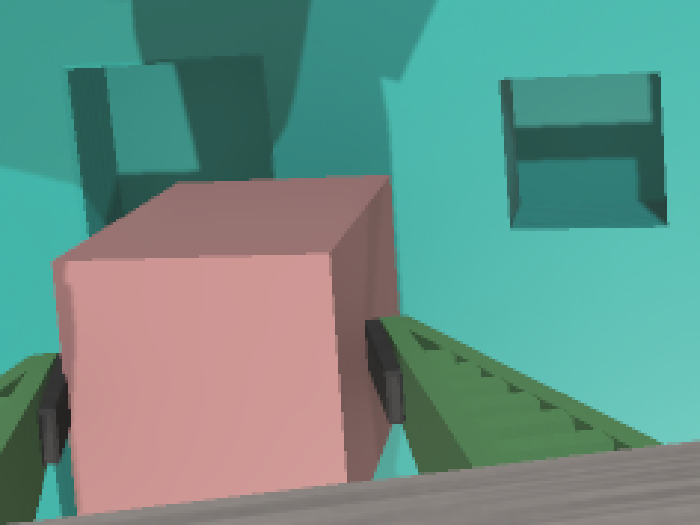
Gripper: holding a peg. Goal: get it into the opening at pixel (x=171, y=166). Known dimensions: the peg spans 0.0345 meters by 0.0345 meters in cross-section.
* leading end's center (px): (290, 285)
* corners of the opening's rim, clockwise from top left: (64, 70), (258, 59), (279, 264), (90, 266)
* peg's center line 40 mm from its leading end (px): (219, 373)
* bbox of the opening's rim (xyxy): [64, 59, 279, 266]
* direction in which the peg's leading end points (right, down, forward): [0.17, -0.11, 0.98]
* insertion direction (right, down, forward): [0.24, -0.18, 0.96]
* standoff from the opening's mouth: 9.6 mm
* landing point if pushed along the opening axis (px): (306, 266)
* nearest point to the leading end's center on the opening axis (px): (148, 181)
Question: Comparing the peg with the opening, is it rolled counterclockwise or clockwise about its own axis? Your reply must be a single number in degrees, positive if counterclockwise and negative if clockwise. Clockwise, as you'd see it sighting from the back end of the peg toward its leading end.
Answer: 0
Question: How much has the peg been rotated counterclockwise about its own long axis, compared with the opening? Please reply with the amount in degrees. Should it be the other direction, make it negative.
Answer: 0
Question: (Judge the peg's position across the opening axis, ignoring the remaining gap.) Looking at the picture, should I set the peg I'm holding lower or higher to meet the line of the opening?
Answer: higher
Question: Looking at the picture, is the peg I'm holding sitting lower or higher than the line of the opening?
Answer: lower
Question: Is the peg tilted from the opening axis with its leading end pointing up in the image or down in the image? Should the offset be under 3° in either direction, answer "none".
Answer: down
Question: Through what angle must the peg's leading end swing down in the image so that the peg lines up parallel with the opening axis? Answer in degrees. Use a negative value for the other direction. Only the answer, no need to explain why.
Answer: -4
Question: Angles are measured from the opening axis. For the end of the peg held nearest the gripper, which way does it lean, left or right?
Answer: right
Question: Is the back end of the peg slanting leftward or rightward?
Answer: It slants rightward.
